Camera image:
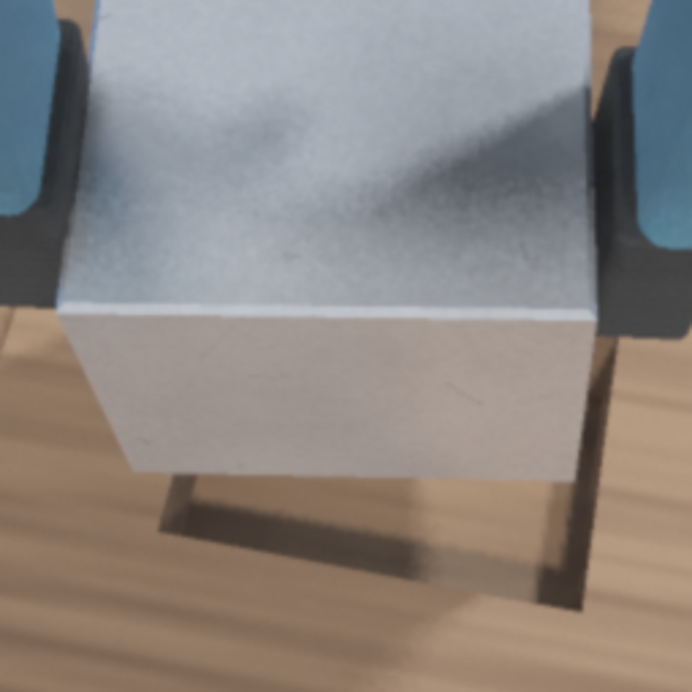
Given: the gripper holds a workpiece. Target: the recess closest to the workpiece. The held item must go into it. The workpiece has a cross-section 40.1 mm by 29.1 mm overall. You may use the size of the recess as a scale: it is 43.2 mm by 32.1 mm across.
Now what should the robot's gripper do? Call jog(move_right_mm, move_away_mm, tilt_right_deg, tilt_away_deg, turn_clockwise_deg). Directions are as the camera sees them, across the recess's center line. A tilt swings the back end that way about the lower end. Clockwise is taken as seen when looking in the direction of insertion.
jog(4.1, 0.6, 4, 6, 9)
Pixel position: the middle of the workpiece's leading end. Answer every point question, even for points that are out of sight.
[358, 332]
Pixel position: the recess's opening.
[395, 430]
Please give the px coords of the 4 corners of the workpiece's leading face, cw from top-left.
[167, 201], [563, 204], [567, 477], [141, 468]
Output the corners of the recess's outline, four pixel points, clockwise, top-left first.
[229, 267], [619, 334], [582, 613], [157, 532]
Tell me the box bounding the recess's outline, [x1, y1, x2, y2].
[157, 267, 619, 613]
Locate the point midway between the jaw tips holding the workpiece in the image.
[336, 230]
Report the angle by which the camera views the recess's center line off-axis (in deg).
27
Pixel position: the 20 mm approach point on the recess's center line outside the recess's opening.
[401, 335]
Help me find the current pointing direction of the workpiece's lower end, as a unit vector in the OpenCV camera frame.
[0.08, 0.46, 0.88]
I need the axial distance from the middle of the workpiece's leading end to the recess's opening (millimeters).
21.2
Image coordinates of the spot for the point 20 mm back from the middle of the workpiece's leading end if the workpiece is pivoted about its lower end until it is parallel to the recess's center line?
[360, 216]
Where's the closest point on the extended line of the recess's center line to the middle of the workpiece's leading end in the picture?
[401, 329]
